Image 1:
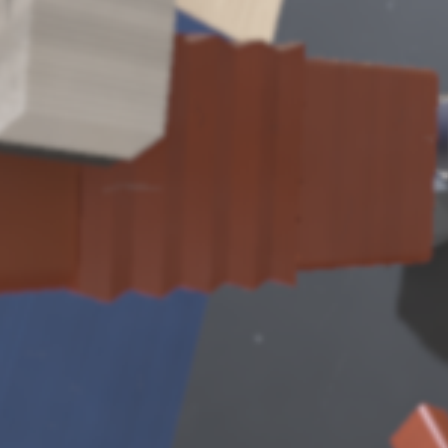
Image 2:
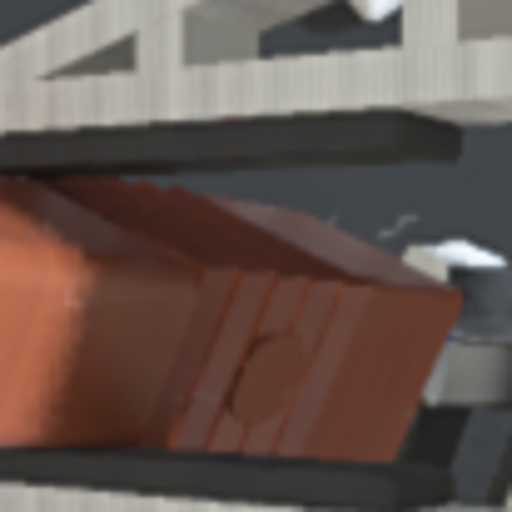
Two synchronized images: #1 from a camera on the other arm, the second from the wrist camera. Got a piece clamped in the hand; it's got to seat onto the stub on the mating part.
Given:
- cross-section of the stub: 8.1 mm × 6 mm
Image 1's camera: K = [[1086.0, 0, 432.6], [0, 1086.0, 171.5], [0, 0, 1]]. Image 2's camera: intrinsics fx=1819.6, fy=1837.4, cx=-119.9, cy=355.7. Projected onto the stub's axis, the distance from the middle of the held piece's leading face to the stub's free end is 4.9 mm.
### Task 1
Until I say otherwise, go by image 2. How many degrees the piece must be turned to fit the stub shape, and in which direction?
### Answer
3.0° counterclockwise
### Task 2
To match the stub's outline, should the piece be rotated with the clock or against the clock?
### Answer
against
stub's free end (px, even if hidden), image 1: [421, 137]
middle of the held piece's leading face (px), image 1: [381, 162]
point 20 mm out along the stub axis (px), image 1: [246, 130]
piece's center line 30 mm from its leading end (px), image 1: [74, 158]
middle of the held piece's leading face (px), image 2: [341, 337]
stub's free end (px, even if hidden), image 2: [399, 353]
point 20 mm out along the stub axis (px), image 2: [254, 340]
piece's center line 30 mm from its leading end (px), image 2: [99, 313]
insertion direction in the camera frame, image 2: [0.72, 0.04, 0.69]
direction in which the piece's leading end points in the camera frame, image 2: [0.72, 0.04, 0.69]
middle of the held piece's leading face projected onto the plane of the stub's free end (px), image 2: [375, 340]
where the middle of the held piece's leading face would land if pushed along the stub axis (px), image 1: [420, 162]
